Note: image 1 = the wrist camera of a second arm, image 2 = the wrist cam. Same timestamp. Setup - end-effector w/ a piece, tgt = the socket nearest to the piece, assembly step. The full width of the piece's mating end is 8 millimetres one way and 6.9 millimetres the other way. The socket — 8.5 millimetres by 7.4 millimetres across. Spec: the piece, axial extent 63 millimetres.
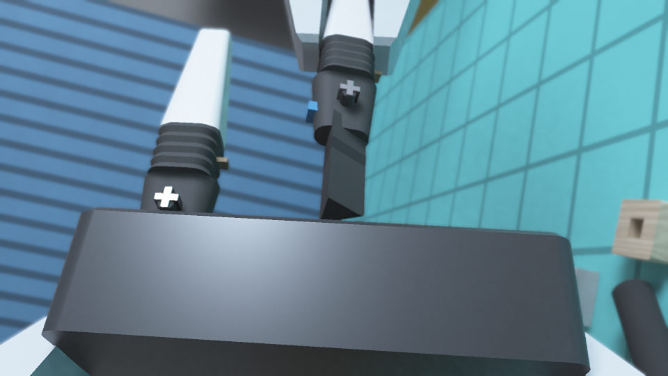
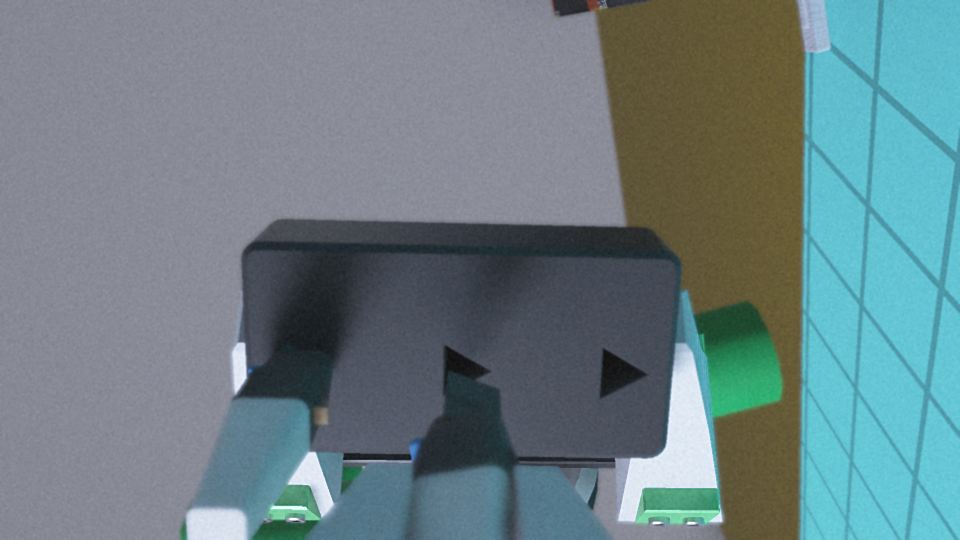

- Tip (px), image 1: (336, 212)
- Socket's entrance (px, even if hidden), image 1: (323, 263)
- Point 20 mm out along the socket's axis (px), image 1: (332, 158)
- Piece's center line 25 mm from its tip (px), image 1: (343, 103)
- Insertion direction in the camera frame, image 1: [-0.06, 0.84, -0.53]
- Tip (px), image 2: (468, 393)
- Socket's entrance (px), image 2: (459, 370)
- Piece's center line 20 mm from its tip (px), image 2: (466, 443)
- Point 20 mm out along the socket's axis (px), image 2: (457, 424)
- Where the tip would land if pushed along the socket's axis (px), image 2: (469, 370)
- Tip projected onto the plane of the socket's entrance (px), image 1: (333, 264)
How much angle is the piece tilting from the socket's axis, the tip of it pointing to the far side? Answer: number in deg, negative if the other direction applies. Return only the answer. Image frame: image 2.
+5
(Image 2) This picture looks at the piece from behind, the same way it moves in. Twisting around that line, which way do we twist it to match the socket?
Clockwise.
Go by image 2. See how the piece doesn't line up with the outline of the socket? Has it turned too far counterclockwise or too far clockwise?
counterclockwise
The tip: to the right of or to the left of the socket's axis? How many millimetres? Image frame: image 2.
1.5 mm right
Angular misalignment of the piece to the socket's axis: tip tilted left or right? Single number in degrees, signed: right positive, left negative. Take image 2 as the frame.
+1
